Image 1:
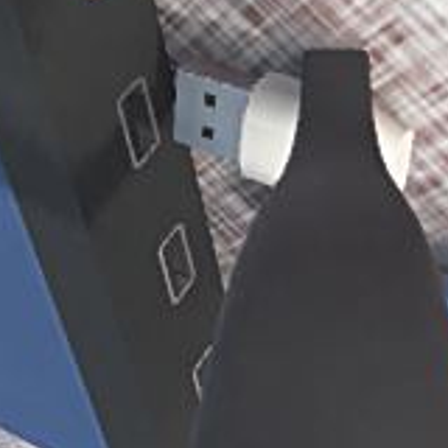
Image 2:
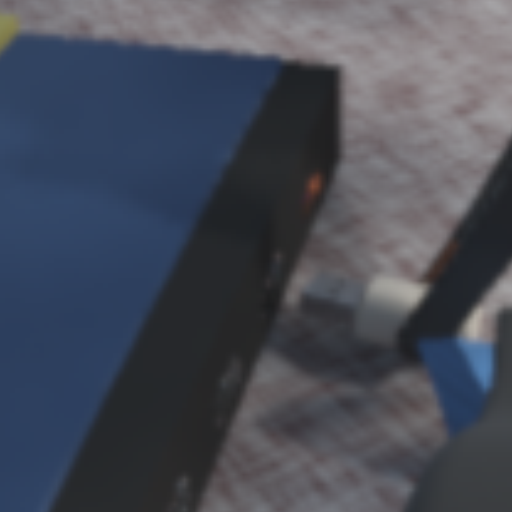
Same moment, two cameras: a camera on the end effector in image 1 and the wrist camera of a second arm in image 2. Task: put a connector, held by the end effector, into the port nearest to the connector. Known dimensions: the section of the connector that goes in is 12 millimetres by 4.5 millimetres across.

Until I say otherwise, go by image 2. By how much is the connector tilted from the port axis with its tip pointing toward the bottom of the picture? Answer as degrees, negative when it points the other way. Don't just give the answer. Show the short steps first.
Tip at (308, 291)
30 mm back along its center line: (456, 328)
If it were straight, that would be at (460, 310)
The difference has a component of 18.4 px toward the bottom of the picture
At about 5.25 px/mm, that's 18.4 / 5.25 = 3.5 mm
Its rear end leans asin(3.5 / 30) = 7° that way, so its tip points toward the top of the picture
=> -7

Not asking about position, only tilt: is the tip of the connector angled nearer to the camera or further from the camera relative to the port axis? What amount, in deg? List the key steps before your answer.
If it were straight, the connector would be seen about 78° from end-on
It's seen about 76° from end-on
Its rear end leans 78 - 76 = 2° nearer to the camera, so its tip points further from the camera
=> 2 degrees further

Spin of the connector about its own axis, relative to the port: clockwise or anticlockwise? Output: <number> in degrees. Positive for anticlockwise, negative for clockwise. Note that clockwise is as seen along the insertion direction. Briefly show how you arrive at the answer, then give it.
Across its tip, its midline runs from (306, 302) to (309, 280)
Matched to the port, that would run from (307, 300) to (308, 282)
So it's rolled about 16° clockwise
=> -16

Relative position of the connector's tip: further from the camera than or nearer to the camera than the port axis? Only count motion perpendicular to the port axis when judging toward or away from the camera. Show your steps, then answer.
Image 2: tip at (308, 291), port at (271, 285)
Image 1: tip at (182, 97), port at (138, 122)
Let g be the gap along the axis, d the offset away from image 2's camera, and s the offset downward in image 2
s ≈ 0.2 mm
In image 2 it looks 7.3 mm out along the axis: 0.97 g + 0.23 d = 7.3
In image 1 it looks -5.3 mm across the axis (down is positive): -0.97 d - 0.25 s = -5.3
Solving: g = 6.2 mm, d = 5.4 mm
=> Further
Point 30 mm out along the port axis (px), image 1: (317, 182)
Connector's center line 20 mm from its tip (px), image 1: (307, 140)
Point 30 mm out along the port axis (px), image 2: (425, 304)
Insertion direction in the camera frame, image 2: [-0.99, -0.11, 0.05]
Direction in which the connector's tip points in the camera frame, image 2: [-0.97, -0.23, 0.09]
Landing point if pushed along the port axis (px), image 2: (277, 287)
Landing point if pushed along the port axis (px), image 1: (147, 86)
